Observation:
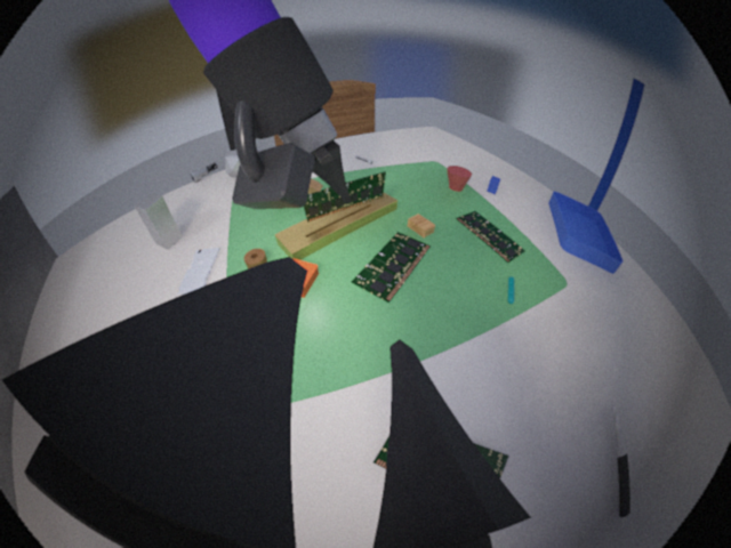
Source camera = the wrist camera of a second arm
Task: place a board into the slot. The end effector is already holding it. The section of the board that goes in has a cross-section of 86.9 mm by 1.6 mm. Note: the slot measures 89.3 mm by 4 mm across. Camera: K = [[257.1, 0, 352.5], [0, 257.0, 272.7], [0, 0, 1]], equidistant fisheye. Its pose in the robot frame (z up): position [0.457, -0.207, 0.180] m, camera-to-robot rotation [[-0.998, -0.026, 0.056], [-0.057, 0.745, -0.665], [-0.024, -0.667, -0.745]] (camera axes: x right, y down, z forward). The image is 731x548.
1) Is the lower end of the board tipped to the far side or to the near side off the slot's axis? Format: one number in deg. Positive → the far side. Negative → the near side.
18.1
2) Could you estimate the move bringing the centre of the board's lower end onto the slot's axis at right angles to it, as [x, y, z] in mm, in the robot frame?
[5.8, 4.3, 0.0]
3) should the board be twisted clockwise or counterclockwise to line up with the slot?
counterclockwise
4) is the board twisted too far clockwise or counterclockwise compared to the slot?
clockwise
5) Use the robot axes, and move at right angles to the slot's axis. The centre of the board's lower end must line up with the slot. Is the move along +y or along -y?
+y
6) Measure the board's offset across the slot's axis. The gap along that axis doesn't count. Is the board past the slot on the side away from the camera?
Yes
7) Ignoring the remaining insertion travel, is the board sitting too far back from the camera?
Yes.
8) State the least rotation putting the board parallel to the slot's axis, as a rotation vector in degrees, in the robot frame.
[18, 2, 0]
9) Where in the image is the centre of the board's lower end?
(346, 208)
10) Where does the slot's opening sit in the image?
(340, 219)
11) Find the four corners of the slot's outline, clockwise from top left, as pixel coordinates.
(304, 235), (370, 204), (372, 205), (306, 237)
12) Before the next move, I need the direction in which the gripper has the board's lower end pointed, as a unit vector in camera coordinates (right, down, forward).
[0.01, 0.40, 0.92]
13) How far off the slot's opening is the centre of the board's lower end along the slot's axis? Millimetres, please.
11 mm
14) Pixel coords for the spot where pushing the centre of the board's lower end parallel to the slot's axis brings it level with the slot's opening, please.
(346, 217)
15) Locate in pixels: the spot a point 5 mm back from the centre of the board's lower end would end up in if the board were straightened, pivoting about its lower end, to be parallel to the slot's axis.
(345, 205)
